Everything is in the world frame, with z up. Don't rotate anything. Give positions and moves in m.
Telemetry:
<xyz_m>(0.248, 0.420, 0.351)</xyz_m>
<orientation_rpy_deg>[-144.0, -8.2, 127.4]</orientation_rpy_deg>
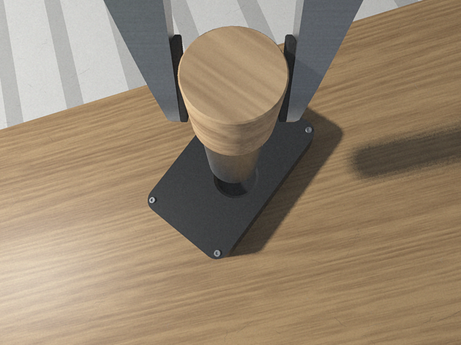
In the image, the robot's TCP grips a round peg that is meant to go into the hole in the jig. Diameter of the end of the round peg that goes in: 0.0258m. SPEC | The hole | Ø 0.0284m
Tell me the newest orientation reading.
[-144.0, -8.2, 127.4]

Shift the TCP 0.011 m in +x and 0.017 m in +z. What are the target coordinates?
(0.259, 0.420, 0.368)
